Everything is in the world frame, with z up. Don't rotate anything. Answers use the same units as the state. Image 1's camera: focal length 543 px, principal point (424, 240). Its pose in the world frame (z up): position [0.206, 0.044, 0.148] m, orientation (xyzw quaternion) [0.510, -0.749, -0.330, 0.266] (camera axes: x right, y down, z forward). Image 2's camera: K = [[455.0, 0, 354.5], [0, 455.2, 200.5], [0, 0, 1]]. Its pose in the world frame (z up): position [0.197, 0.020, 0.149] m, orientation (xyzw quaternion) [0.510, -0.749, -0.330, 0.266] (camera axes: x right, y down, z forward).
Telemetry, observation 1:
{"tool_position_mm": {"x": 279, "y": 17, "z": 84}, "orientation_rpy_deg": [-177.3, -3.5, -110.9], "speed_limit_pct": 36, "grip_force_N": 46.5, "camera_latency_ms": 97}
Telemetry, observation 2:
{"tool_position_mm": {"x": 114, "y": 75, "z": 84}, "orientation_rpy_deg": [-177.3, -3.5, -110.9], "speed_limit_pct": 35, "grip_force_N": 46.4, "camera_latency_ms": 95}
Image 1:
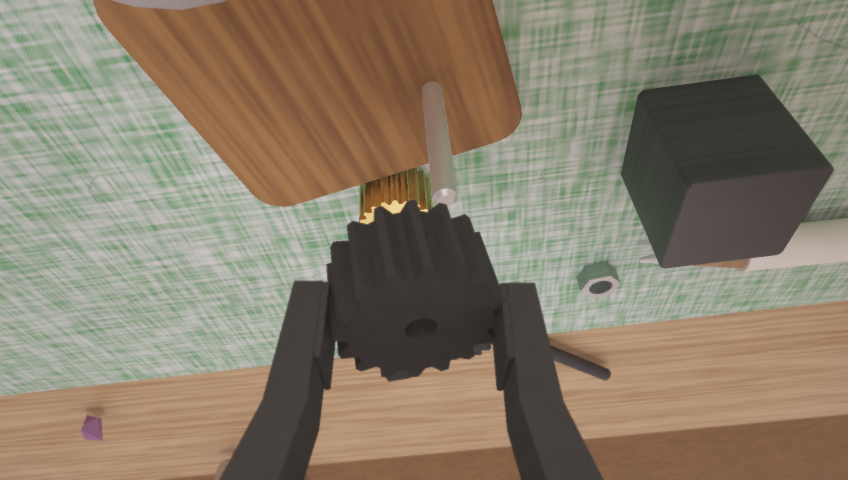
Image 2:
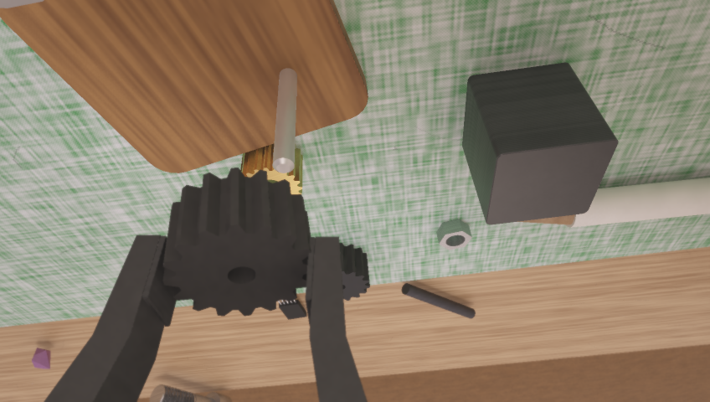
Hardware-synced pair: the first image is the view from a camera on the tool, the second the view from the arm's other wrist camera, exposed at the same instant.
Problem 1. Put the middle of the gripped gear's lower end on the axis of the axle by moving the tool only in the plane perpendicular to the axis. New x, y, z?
{"x": 110, "y": 65, "z": 84}
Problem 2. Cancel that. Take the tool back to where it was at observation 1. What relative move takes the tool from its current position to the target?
{"x": 165, "y": -58, "z": 0}
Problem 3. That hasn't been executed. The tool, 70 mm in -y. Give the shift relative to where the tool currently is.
{"x": 0, "y": -70, "z": 0}
